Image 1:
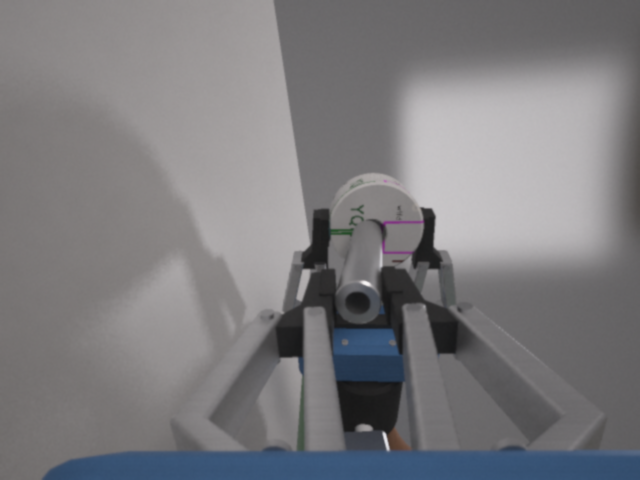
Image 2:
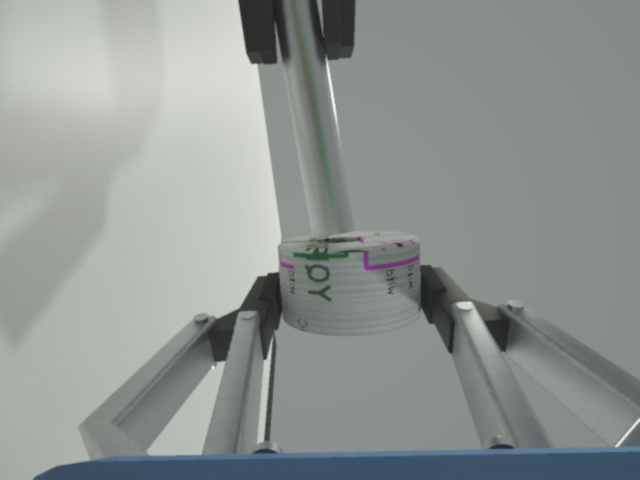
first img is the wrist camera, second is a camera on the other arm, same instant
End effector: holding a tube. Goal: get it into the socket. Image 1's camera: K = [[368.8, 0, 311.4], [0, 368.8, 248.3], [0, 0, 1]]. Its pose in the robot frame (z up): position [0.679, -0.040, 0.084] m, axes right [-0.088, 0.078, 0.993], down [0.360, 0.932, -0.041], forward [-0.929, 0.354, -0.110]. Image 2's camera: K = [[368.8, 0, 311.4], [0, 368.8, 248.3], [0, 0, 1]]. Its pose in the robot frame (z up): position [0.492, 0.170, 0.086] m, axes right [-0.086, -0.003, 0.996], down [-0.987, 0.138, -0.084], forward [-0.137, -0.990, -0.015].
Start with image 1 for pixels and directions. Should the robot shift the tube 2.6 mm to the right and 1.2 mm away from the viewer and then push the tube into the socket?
No. Tilt the tube's tail end 6° to the right and 5° away from the viewer, pivoting on its tip. Then make that move, and push it straight in.
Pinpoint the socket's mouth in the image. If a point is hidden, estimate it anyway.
[371, 233]
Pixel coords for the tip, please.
[367, 234]
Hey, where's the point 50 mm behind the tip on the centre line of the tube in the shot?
[362, 264]
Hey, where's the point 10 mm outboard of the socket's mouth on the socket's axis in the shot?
[373, 239]
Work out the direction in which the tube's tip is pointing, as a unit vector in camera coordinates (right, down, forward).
[0.18, -0.30, 0.94]
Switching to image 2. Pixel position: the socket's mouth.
[341, 239]
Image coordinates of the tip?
[333, 234]
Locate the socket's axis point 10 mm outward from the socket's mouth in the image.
[340, 213]
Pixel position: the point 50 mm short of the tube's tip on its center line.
[311, 102]
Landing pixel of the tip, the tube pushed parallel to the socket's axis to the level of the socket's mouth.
[334, 239]
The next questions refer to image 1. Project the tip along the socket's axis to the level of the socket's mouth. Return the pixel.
[366, 233]
